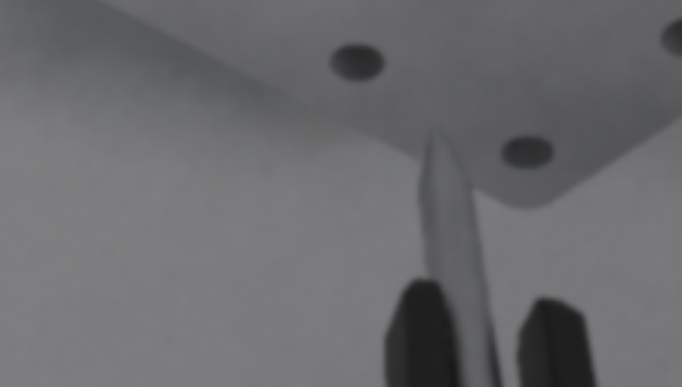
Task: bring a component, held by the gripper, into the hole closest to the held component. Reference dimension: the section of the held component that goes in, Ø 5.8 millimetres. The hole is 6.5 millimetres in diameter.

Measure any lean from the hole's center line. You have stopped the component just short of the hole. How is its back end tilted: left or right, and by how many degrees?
Right, 2°
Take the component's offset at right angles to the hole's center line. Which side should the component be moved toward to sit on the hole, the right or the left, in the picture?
left
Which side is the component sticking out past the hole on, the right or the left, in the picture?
right
